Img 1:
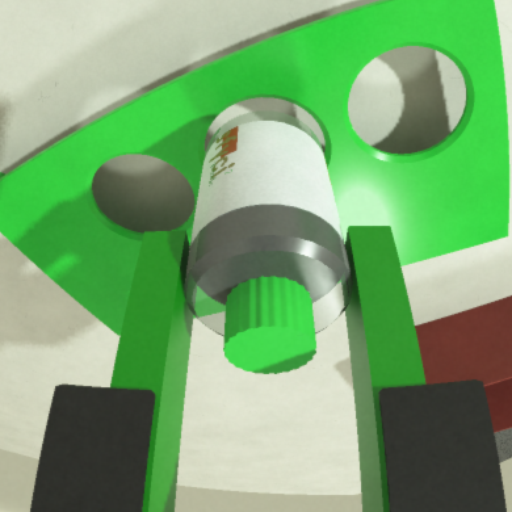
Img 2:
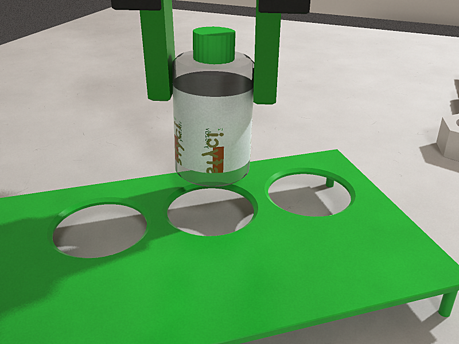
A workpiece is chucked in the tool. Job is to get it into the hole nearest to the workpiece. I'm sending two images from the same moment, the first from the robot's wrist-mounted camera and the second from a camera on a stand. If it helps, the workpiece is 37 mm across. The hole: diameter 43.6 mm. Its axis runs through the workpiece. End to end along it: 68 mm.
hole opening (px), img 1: (264, 153)
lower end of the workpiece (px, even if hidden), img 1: (264, 160)
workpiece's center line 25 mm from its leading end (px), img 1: (266, 211)
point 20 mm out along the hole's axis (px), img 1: (264, 188)
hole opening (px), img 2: (210, 206)
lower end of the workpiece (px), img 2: (212, 170)
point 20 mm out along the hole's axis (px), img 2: (210, 172)
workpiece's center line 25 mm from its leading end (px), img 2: (212, 123)
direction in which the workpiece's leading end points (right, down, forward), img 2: [-0.03, 0.88, 0.47]
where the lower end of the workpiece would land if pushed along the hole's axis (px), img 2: (212, 197)
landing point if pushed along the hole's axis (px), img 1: (264, 133)
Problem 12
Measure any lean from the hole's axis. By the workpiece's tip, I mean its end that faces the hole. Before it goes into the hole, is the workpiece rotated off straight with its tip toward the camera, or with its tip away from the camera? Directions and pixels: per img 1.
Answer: It's rotated with its tip away from the camera.
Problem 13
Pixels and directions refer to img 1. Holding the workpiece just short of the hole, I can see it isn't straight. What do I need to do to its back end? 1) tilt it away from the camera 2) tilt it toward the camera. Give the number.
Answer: 1
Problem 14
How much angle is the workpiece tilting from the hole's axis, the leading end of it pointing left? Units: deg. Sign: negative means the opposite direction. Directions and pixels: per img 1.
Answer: 1
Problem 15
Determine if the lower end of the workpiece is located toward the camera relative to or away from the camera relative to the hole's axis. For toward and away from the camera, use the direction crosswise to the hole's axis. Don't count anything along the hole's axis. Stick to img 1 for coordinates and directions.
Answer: toward
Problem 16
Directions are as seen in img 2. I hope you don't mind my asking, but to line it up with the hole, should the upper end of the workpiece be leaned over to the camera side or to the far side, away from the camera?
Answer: Camera side
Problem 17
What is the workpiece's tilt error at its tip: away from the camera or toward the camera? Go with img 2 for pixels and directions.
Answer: The tip is off by 2° toward the camera.
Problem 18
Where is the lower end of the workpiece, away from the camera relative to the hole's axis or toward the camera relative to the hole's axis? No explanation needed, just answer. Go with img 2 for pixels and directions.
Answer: away
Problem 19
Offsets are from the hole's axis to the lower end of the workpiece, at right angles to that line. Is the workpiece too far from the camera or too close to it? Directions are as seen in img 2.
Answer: Too far from the camera, by 8.3 mm.
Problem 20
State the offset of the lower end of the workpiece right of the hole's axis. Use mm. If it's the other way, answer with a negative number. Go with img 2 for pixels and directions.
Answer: 1.1
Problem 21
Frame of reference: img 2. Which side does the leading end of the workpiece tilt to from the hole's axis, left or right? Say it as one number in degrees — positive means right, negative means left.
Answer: -1
